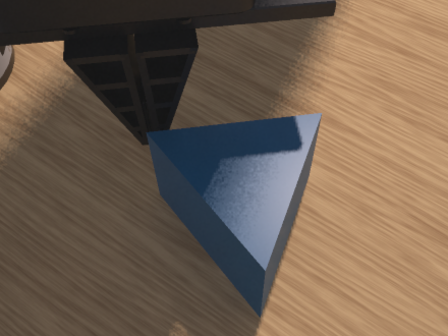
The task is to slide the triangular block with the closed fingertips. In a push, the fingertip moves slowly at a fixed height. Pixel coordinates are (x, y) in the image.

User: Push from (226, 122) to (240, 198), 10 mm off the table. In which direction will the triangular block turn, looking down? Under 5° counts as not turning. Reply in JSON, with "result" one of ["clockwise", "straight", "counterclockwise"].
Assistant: {"result": "straight"}
